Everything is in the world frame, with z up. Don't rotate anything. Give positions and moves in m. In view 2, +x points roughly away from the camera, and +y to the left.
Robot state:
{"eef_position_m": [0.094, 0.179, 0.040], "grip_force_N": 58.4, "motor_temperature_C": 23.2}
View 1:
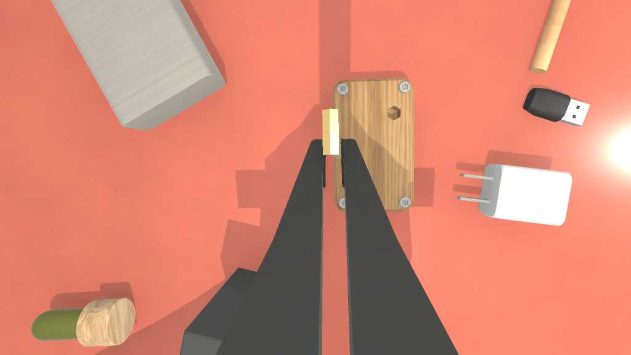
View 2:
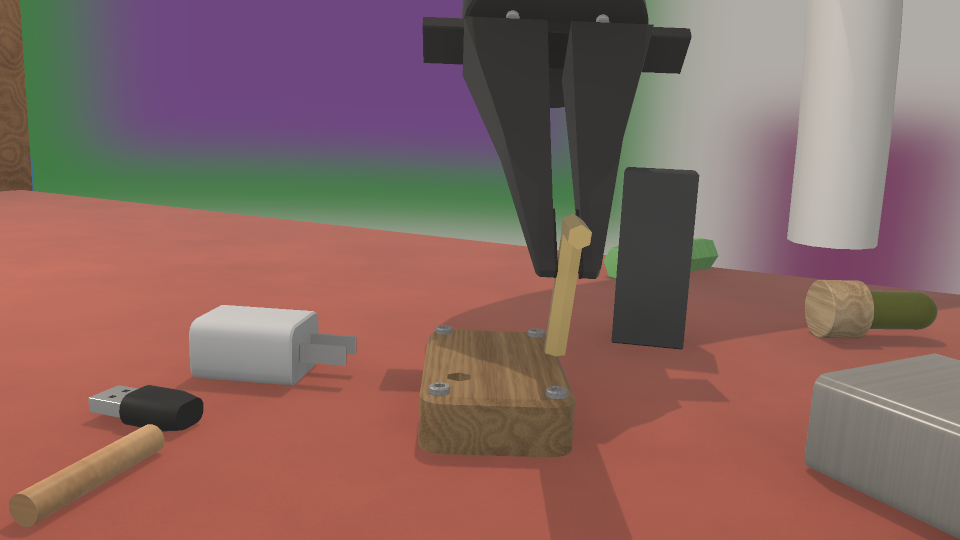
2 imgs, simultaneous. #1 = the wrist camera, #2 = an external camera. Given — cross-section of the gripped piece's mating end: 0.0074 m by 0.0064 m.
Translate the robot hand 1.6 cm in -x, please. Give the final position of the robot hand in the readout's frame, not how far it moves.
[0.078, 0.179, 0.040]

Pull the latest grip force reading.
58.4 N
